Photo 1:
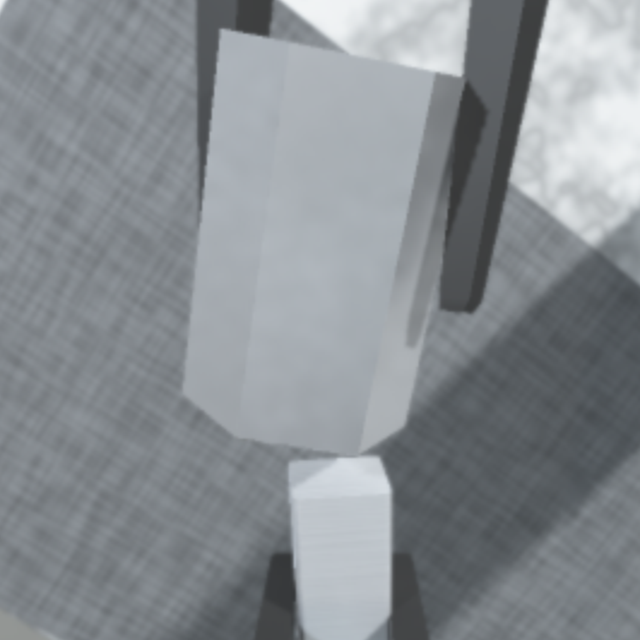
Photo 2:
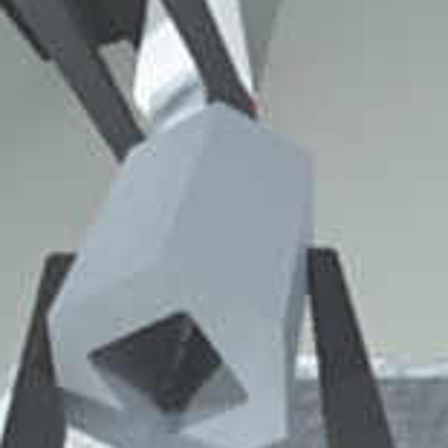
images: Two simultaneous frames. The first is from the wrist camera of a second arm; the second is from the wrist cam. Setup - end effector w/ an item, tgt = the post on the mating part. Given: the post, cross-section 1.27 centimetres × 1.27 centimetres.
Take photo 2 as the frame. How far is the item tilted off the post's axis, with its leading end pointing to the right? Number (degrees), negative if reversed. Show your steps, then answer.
Leading end at (223, 197)
30 mm back along its center line: (185, 321)
If it were straight, that would be at (231, 298)
The difference has a component of 46.9 px to the left
At about 8.94 px/mm, that's 46.9 / 8.94 = 5.2 mm
Its tail end leans asin(5.2 / 30) = 10° that way, so its leading end points to the right
Final answer: 10
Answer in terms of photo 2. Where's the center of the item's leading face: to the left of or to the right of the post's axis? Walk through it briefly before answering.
Leading end at (223, 197), post at (197, 200)
Gap along the axis ≈ 10.1 mm
Pushed straight on, it lands at (221, 171)
Its miss has a component of 25.0 px to the right
Scale that way ≈ 6.95 px/mm
Offset = 25.0 / 6.95 = 3.6 mm
Final answer: right
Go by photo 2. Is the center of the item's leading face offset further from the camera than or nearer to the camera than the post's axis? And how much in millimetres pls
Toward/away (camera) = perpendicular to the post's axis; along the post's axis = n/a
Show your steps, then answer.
Photo 2: leading end at (223, 197), post at (197, 200)
Photo 1: leading end at (294, 412), post at (338, 476)
Let g be the gap along the axis, d the offset away from photo 2's camera, and s the offset to the right in photo 2
s ≈ 3.6 mm
In photo 2 it looks -0.4 mm out along the axis: 0.38 g + 0.93 d - 0.03 s = -0.4
In photo 1 it looks 8.3 mm out along the axis: 0.92 g + 0.36 d + 0.18 s = 8.3
Solving: g = 10.0 mm, d = -4.4 mm
Final answer: nearer, 4.4 mm
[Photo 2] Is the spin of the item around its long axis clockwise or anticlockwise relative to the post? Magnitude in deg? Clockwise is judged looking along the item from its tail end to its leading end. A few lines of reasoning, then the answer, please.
Across its leading end, its midline runs from (173, 124) to (270, 266)
Matched to the post, that would run from (171, 126) to (272, 265)
So it's rolled about 2° clockwise
Final answer: clockwise, 2°
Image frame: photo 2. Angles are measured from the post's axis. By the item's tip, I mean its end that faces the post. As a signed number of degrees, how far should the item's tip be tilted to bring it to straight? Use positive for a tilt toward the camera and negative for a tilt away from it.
-6°
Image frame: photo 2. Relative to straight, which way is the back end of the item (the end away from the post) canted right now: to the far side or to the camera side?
Far side
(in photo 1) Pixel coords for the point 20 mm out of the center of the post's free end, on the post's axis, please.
(334, 328)
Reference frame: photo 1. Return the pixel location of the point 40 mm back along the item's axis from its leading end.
(352, 61)
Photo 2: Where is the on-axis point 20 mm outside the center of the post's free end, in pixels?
(199, 259)
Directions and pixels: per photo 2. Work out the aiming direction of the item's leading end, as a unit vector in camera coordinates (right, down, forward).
[0.16, -0.50, 0.85]
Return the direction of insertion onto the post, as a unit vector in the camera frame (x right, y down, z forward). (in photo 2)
[-0.01, -0.42, 0.91]
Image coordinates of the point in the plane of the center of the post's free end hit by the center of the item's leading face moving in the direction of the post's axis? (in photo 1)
(298, 485)
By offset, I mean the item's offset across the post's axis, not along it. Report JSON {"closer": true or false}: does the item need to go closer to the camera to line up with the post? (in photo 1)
{"closer": false}
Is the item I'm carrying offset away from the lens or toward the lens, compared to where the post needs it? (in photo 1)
It's offset toward the lens.
